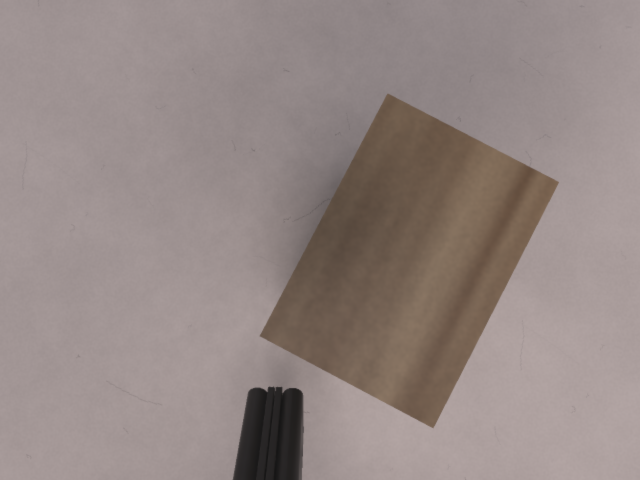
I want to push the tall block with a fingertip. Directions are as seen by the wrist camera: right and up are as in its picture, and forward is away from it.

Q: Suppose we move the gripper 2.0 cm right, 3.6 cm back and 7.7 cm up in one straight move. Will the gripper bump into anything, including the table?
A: Yes.
